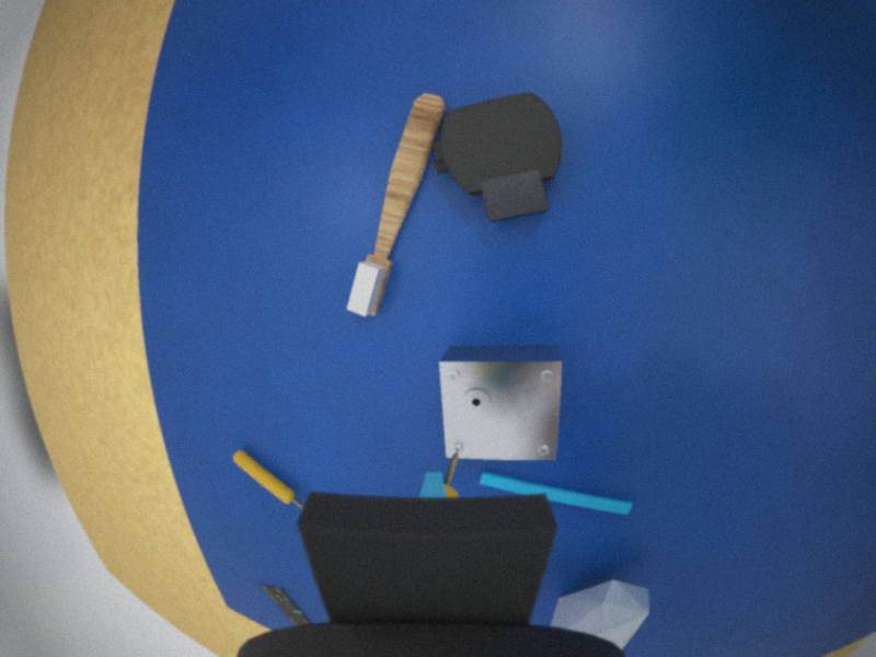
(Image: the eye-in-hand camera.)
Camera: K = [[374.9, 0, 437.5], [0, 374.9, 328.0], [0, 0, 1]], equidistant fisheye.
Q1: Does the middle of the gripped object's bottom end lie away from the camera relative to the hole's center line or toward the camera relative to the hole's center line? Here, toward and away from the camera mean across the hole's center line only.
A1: Away
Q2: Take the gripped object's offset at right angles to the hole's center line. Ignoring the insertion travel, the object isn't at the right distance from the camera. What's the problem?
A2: It's too far from the camera.
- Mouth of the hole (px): (476, 402)
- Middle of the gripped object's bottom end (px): (457, 451)
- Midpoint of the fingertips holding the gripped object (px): (434, 505)
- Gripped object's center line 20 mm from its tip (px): (445, 487)
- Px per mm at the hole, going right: 2.6
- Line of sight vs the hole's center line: 26.5°
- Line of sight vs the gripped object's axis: 34.6°
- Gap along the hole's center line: 26.1 mm
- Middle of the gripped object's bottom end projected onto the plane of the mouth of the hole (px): (468, 416)
